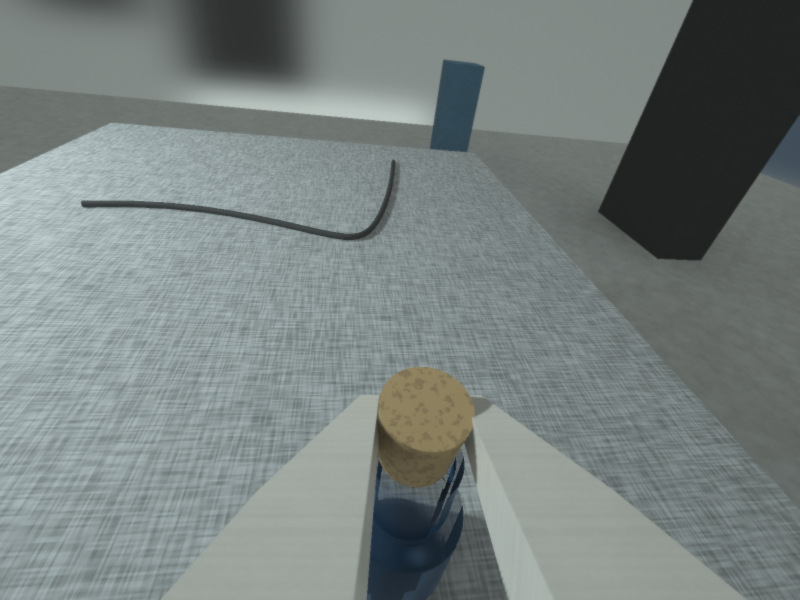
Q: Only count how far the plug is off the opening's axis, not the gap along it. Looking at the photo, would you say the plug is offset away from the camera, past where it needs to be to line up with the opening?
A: No
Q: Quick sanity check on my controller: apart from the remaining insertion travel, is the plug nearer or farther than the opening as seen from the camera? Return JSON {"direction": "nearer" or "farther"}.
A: {"direction": "nearer"}
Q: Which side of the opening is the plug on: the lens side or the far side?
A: the lens side
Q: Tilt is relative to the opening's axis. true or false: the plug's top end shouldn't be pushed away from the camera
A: false
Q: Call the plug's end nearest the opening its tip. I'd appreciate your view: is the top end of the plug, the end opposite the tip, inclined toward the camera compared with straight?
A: Yes
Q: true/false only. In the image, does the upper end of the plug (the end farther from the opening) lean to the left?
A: false
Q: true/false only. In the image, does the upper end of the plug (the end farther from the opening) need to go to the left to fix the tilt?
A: true
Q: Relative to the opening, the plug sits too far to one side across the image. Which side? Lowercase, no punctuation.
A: left
